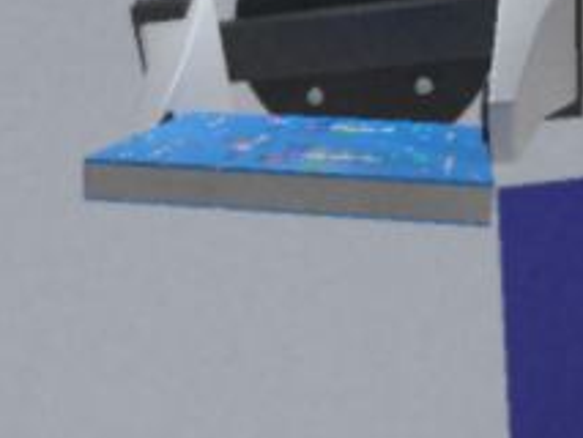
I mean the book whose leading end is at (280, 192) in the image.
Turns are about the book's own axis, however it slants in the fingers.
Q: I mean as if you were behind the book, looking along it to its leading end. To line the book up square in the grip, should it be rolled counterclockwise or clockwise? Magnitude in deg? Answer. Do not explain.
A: Clockwise, 8°
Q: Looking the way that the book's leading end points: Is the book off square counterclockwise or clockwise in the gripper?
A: Counterclockwise
